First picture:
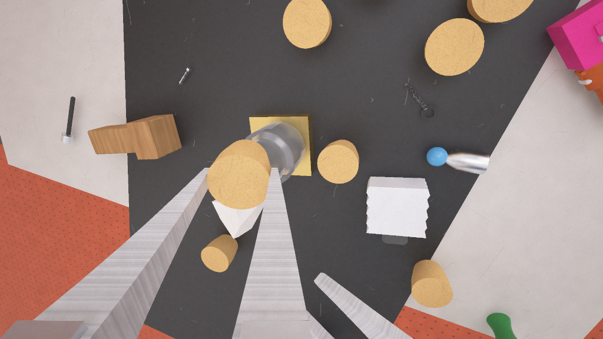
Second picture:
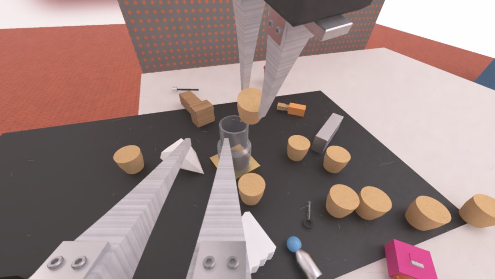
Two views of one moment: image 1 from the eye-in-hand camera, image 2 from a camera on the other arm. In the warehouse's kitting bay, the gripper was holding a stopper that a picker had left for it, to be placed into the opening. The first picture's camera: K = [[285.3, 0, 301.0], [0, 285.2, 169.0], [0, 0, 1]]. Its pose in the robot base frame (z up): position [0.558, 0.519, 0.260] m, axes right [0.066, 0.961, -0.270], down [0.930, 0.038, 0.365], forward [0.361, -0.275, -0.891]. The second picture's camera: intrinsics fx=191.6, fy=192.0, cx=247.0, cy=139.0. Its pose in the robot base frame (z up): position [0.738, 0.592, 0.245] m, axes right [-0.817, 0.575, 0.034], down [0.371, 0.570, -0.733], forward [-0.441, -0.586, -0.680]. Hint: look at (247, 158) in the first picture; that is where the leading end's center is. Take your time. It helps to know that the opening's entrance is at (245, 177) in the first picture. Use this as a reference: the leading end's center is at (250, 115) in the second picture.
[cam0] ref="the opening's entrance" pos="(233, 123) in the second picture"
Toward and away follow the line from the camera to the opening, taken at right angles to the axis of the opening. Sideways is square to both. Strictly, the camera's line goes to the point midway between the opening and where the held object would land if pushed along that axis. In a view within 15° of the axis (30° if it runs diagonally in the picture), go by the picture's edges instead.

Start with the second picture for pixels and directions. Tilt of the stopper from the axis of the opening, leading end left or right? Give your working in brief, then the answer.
Leading end at (250, 115)
30 mm back along its center line: (252, 99)
If it were straight, that would be at (251, 94)
The difference has a component of 1.3 px right
At about 0.86 px/mm, that's 1.3 / 0.86 = 1.5 mm
Its tail end leans asin(1.5 / 30) = 3° that way, so its leading end points left
Answer: left

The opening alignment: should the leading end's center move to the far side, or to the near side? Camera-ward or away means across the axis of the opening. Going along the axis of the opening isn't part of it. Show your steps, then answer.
The second picture: leading end at (250, 115), opening at (233, 123)
The first picture: leading end at (247, 158), opening at (245, 177)
Let g be the gap along the axis, d the offset away from the second picture's camera, and s the offset to the right in the second picture
s ≈ 20.9 mm
In the second picture it looks 10.3 mm out along the axis: 0.79 g + 0.62 d - 0.03 s = 10.3
In the first picture it looks -8.5 mm across the axis (down is positive): -0.96 d - 0.28 s = -8.5
Solving: g = 11.7 mm, d = 2.8 mm
Answer: near side

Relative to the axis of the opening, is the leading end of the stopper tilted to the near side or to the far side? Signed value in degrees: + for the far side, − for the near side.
18

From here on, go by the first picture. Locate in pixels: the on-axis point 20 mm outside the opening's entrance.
(232, 189)

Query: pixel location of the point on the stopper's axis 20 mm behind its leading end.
(242, 173)

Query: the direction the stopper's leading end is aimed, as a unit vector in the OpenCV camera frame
[-0.02, -0.48, 0.88]

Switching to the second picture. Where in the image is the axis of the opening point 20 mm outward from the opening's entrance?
(233, 111)

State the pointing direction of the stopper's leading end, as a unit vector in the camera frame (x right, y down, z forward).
[-0.08, 0.49, 0.87]

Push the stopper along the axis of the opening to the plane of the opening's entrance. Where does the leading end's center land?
(249, 122)

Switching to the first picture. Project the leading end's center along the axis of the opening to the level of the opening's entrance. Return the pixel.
(254, 153)
